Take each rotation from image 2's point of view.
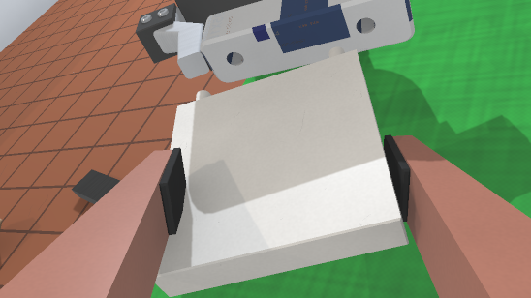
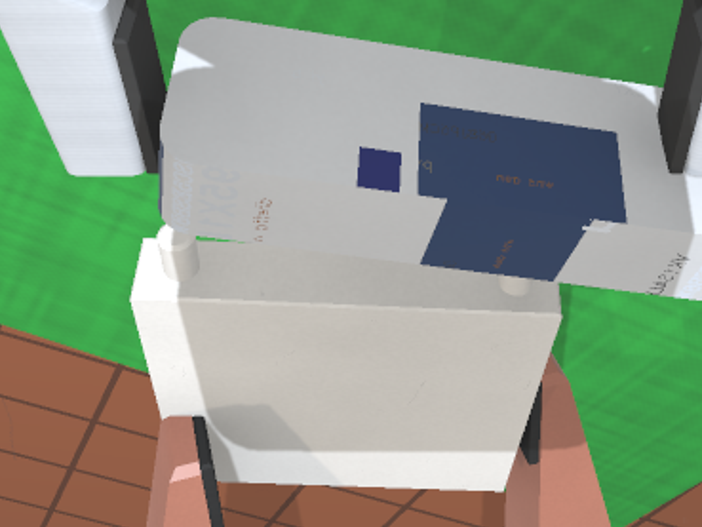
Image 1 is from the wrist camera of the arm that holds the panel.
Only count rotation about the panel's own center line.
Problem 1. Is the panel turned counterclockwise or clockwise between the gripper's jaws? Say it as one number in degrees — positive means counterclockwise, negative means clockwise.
-17

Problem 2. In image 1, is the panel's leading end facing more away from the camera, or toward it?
away
